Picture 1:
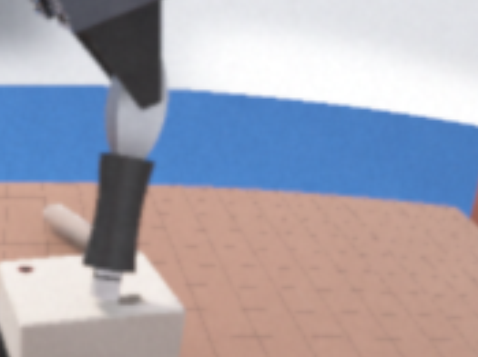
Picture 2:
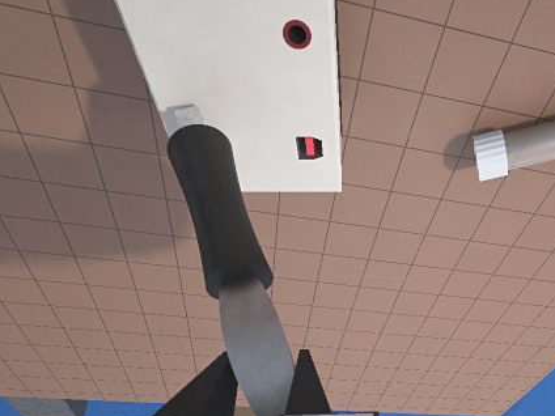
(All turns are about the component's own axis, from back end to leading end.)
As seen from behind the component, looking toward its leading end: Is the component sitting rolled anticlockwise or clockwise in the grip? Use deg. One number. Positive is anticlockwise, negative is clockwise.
-2
